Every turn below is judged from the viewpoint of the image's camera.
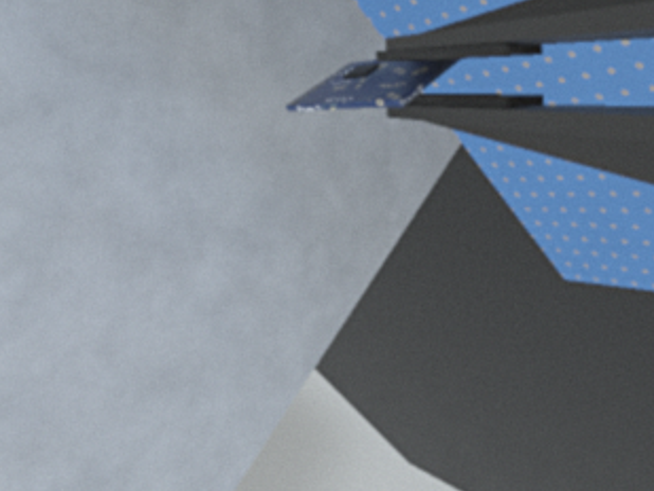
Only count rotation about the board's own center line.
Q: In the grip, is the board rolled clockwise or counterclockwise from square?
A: Counterclockwise
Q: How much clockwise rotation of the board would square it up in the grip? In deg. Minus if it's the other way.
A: 27
